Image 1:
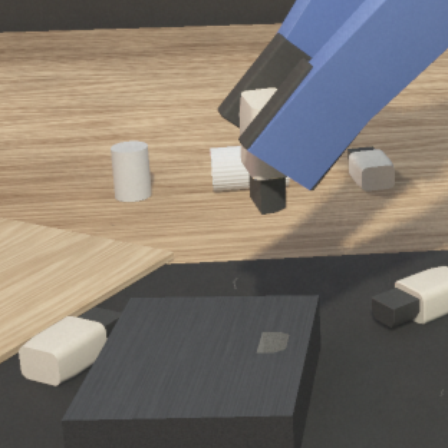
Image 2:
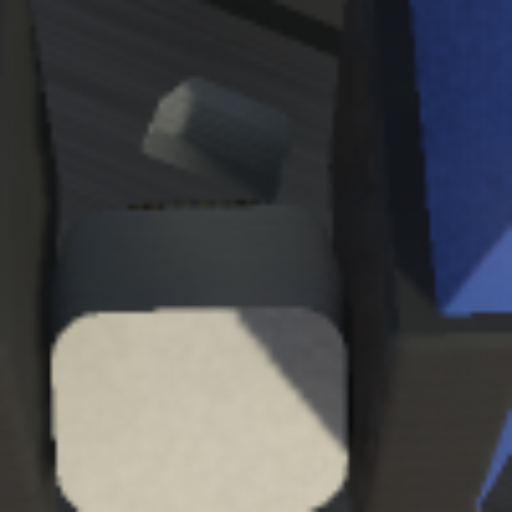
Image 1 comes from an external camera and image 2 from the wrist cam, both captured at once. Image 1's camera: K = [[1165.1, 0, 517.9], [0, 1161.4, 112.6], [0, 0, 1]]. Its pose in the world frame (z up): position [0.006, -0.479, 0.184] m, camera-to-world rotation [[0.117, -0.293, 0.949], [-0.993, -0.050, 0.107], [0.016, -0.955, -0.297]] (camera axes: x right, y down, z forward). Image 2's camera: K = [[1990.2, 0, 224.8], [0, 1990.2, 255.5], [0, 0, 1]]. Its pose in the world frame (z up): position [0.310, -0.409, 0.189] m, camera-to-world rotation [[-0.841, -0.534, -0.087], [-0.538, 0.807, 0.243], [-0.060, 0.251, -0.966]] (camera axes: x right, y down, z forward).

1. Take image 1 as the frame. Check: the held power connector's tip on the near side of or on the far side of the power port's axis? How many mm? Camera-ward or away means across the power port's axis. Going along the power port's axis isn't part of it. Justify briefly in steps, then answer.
Tip at [268, 204], power port at [273, 342]
Gap along the axis ≈ 43.5 mm
Pushed straight in, it lands at [276, 343]
Its miss has a component of 1.2 px to the near side
Scale that way ≈ 1.63 px/mm
Offset = 1.2 / 1.63 = 0.7 mm
Answer: 0.7 mm to the near side

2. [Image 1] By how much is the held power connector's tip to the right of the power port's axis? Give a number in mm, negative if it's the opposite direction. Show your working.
Tip at [268, 204], power port at [273, 342]
Gap along the axis ≈ 43.5 mm
Pushed straight in, it lands at [276, 343]
Its miss has a component of 2.4 px right
Scale that way ≈ 3.51 px/mm
Offset = 2.4 / 3.51 = 0.7 mm
Answer: 0.7

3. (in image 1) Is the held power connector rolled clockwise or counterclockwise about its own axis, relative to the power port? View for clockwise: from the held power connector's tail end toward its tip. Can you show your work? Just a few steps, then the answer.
Across its tip, its midline runs from [255, 206] to [282, 202]
Matched to the power port, that would run from [255, 204] to [282, 204]
So it's rolled about 24° counterclockwise
Answer: Counterclockwise

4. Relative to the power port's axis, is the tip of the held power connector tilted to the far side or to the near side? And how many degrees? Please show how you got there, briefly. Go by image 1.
If it were straight, the held power connector would be seen about 69° from end-on
It's seen about 64° from end-on
Its tail end leans 69 - 64 = 5° to the near side, so its tip points to the far side
Answer: 5° to the far side

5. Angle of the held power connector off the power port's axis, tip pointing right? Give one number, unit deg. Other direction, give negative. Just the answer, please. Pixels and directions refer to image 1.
-1

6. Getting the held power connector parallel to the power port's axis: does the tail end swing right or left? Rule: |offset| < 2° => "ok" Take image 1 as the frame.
ok
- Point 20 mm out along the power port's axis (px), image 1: [270, 279]
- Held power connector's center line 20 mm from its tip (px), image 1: [267, 138]
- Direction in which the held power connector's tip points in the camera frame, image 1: [-0.06, 0.93, 0.36]
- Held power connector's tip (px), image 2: [195, 257]
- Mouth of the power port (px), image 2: [223, 136]
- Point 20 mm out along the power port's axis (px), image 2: [207, 186]
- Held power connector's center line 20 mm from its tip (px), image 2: [198, 345]
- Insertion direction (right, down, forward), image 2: [0.06, -0.25, 0.97]
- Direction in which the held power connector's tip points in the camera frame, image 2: [-0.02, -0.25, 0.97]
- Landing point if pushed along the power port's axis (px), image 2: [232, 131]
